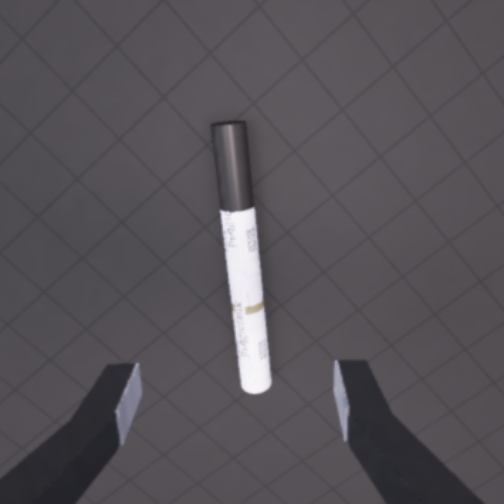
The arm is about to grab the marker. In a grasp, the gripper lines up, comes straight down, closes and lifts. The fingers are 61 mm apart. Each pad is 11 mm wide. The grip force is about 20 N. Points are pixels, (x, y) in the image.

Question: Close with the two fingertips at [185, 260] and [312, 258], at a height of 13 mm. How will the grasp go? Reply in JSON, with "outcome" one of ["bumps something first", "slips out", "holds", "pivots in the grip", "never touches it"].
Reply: {"outcome": "slips out"}
